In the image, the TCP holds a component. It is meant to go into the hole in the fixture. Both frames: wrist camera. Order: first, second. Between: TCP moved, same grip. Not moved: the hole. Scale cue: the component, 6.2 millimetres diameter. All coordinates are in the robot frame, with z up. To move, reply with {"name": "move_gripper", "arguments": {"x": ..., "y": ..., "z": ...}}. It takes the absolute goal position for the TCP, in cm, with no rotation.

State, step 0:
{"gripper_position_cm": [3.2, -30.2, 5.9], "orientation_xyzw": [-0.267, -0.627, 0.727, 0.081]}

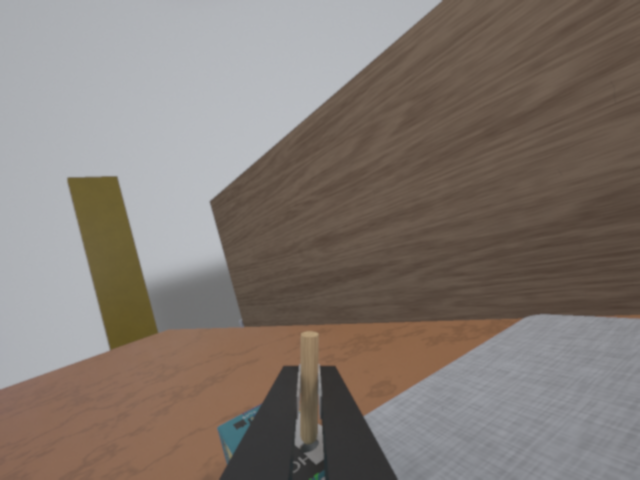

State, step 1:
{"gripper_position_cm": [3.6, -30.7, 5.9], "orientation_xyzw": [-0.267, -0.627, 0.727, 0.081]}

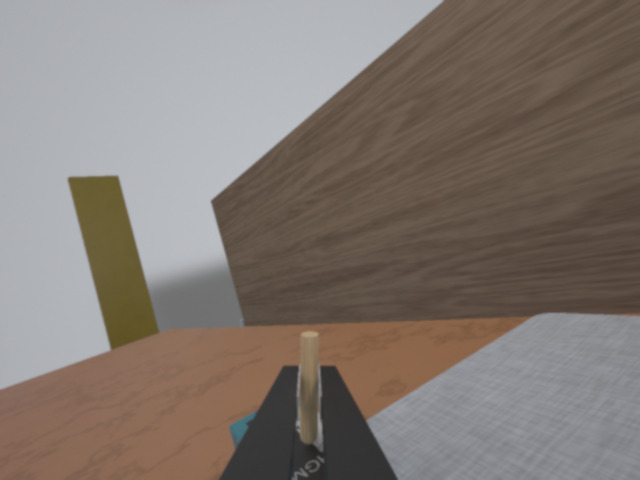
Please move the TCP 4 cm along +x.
{"name": "move_gripper", "arguments": {"x": 7.6, "y": -30.7, "z": 5.9}}
